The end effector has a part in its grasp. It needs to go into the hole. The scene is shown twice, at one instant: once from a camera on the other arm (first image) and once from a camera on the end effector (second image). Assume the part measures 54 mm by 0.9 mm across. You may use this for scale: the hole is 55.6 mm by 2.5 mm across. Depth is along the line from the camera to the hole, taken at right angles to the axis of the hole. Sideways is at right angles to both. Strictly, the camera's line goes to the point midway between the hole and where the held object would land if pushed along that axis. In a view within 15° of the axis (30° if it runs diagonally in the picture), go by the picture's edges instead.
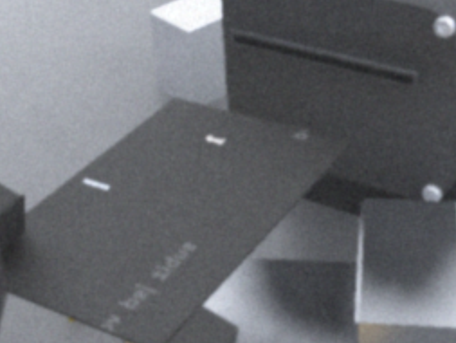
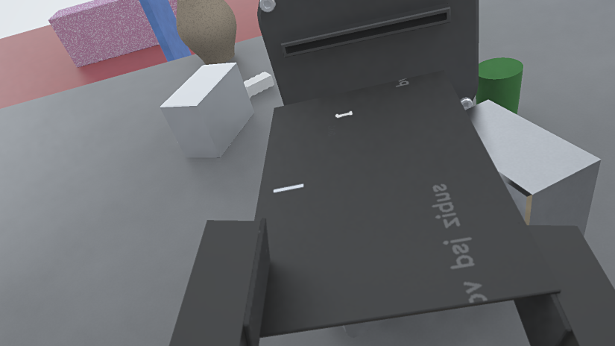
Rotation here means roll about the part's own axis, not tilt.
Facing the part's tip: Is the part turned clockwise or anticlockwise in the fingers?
clockwise
